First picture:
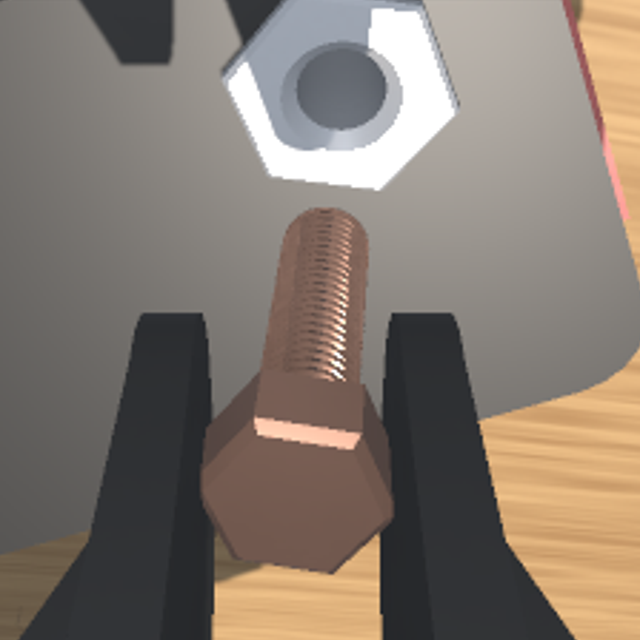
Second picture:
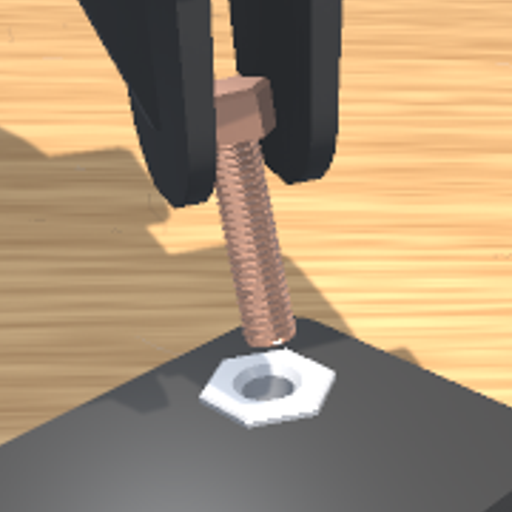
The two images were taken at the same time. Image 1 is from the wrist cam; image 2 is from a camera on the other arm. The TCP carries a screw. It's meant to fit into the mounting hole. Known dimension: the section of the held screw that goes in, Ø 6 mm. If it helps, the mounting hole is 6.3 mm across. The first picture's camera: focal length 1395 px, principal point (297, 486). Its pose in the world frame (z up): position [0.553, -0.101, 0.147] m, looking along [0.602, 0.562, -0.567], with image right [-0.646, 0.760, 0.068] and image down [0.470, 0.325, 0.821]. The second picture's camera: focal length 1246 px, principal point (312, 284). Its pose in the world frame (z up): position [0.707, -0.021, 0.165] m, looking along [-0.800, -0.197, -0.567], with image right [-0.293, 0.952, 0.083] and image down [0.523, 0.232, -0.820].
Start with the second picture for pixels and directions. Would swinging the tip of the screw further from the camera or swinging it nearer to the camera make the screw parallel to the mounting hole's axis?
Further
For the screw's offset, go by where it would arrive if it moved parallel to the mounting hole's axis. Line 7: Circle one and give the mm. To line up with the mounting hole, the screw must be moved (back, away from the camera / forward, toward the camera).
Back, away from the camera, 5.7 mm
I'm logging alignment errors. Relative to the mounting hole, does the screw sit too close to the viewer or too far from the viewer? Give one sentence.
It sits too close to the viewer.
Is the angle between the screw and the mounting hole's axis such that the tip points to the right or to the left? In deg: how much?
7° right
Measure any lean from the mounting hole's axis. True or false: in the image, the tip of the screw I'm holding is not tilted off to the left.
True
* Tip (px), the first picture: (326, 245)
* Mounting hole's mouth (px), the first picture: (341, 98)
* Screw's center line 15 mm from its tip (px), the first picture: (311, 363)
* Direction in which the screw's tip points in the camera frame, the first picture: [0.07, -0.60, 0.79]
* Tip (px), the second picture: (271, 336)
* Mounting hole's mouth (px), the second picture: (267, 381)
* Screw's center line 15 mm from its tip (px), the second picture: (245, 211)
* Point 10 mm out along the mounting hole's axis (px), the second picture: (262, 307)
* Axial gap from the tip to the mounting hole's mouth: 9.3 mm
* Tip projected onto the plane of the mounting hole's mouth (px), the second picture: (276, 406)
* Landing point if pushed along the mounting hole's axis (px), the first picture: (324, 169)
